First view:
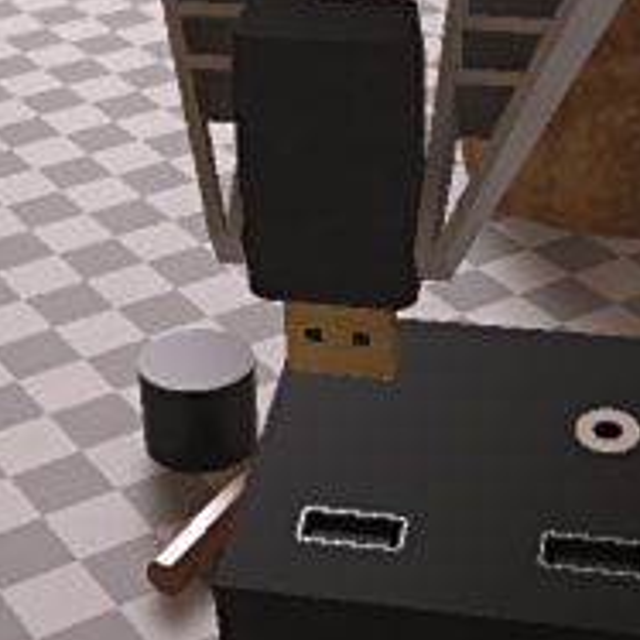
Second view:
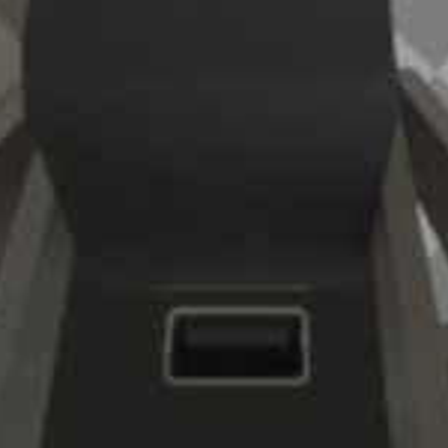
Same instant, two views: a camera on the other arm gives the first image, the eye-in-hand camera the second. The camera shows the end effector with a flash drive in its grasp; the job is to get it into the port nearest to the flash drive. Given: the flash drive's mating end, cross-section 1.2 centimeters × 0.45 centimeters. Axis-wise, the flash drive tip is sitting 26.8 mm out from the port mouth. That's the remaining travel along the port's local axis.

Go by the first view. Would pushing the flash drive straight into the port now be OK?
Yes. It's lined up and straight, so push it straight in.
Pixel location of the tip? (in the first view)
[343, 363]
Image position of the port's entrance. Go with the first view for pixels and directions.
[352, 528]
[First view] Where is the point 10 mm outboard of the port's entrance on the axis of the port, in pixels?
[348, 469]
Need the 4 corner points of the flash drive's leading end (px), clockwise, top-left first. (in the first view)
[295, 346], [398, 355], [392, 381], [287, 371]
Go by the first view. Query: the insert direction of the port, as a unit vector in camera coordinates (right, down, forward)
[0.06, 0.75, 0.66]
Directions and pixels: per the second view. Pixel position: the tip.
[231, 254]
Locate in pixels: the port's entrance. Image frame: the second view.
[236, 345]
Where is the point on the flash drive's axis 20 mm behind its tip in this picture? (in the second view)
[224, 157]
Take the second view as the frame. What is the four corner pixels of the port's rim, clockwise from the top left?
[171, 312], [303, 312], [304, 378], [168, 378]
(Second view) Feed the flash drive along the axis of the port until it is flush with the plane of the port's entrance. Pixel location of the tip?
[237, 342]
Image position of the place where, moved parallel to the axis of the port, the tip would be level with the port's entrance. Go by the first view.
[351, 529]
